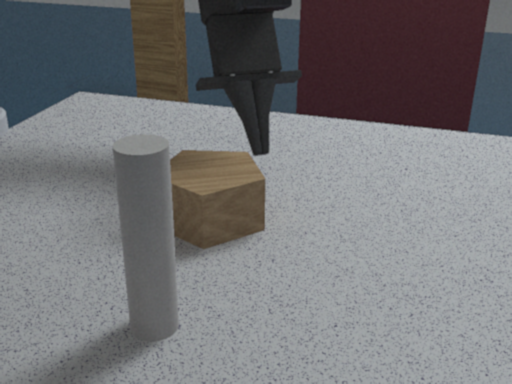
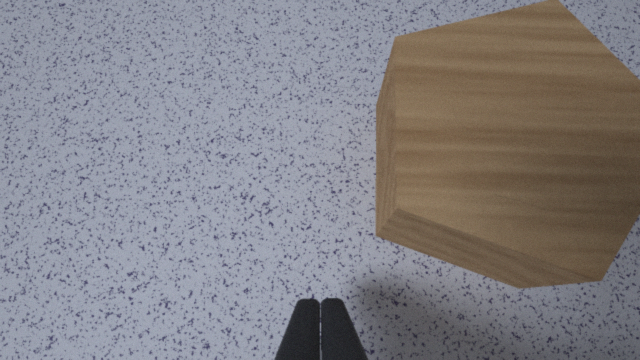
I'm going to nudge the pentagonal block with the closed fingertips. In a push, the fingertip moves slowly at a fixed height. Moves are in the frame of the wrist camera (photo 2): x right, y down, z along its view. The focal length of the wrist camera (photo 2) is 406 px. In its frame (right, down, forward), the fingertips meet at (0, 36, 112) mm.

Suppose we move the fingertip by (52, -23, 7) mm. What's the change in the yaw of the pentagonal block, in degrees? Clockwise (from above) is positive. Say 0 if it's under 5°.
-17
